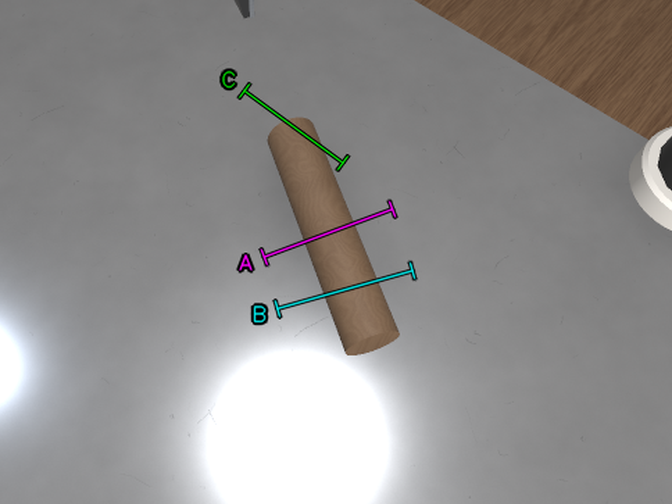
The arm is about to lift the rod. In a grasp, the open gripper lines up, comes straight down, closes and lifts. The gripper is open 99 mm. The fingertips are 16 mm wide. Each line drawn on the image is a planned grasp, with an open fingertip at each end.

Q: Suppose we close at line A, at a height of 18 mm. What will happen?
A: It's held firmly, and lifts cleanly.
